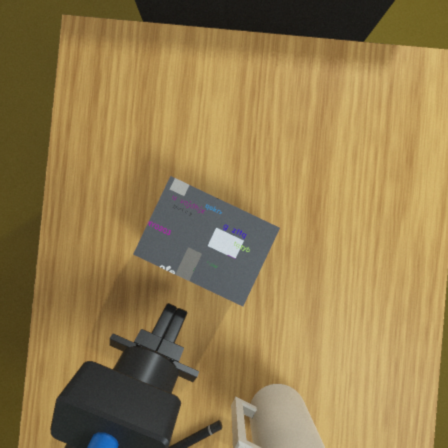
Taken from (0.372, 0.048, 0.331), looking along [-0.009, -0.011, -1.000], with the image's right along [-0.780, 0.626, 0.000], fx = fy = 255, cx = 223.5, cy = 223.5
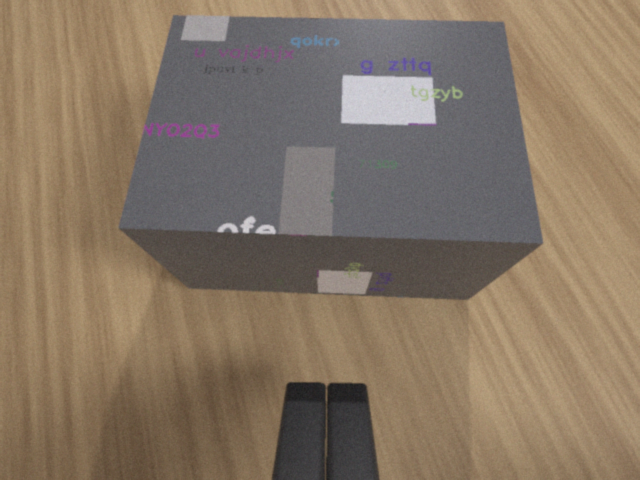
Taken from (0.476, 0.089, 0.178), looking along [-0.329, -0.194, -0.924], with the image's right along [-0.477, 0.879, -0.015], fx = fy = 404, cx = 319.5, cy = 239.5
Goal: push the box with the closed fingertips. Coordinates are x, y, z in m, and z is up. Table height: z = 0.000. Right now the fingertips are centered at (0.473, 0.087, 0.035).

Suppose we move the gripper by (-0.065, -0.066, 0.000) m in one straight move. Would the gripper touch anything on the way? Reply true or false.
true

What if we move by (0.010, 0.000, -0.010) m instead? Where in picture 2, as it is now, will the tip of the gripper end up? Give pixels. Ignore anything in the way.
(312, 423)

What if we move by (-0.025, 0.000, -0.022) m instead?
(356, 337)
